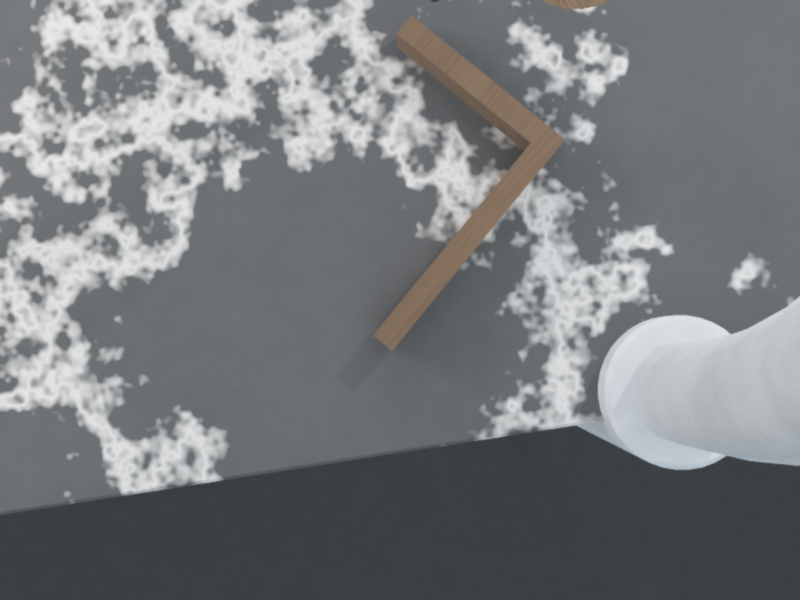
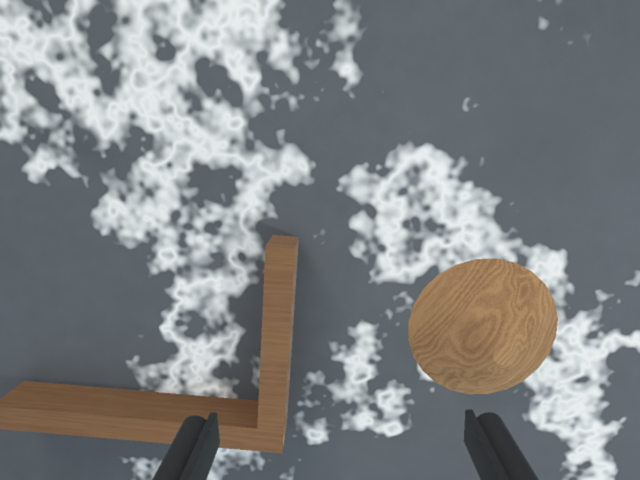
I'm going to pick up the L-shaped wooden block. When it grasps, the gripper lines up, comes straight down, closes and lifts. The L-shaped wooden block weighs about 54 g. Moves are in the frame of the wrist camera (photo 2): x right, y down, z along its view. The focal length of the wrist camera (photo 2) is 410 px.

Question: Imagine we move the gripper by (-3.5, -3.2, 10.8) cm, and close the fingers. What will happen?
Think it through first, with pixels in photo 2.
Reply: Open fingertips: (203, 271) and (322, 268)
Their height above the table: 1.2 cm
Way in: clear.
The fingers overlap it by 1.2 cm from their tips.
Width at the pads: 1.4 cm
Once gripped, the pads press on it head-on.
Weight: about 54 g
Center of mass: (196, 384), 8.4 cm horizontally from the middle of where it's gripped
The pads can hold that.
Answer: It's held firmly, and lifts cleanly.
